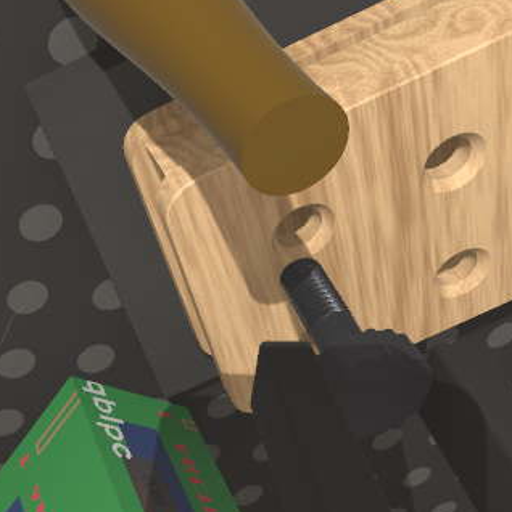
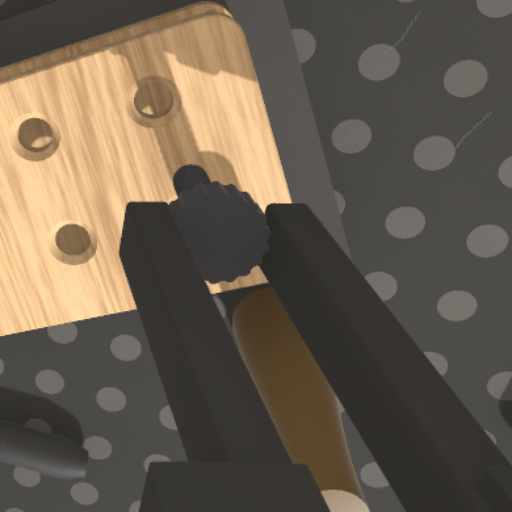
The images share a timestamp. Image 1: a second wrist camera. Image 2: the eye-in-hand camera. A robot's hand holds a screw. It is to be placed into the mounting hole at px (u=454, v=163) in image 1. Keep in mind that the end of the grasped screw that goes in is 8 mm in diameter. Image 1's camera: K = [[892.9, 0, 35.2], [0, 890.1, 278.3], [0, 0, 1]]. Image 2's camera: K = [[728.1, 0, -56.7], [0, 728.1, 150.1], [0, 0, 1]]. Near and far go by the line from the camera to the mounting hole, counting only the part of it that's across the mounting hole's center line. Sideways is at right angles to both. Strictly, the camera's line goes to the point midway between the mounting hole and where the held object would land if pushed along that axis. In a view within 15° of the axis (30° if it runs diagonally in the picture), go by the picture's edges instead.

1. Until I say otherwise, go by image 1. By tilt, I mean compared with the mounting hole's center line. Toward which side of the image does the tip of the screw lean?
Right
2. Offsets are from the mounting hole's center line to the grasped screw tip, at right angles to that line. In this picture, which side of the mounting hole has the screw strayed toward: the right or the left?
It has strayed toward the left.
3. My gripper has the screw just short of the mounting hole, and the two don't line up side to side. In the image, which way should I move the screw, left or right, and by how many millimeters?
Right, 32.1 mm
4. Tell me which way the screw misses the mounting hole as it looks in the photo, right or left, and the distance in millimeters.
Left, 32.1 millimeters
